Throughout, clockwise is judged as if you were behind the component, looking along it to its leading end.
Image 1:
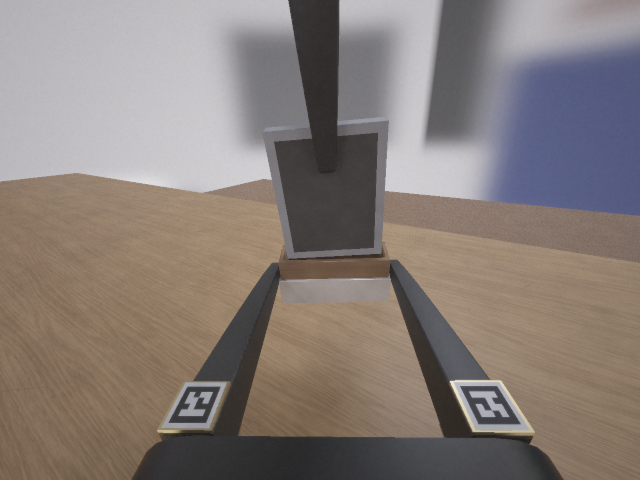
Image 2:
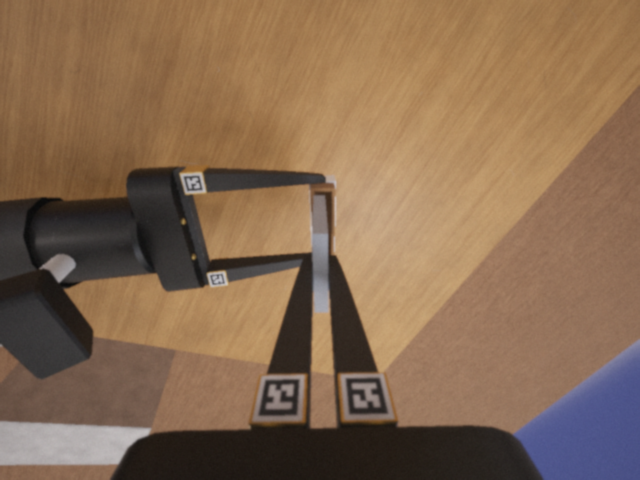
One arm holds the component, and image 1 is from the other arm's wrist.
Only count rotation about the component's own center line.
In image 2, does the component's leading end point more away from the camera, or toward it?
away

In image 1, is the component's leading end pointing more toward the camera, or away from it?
away
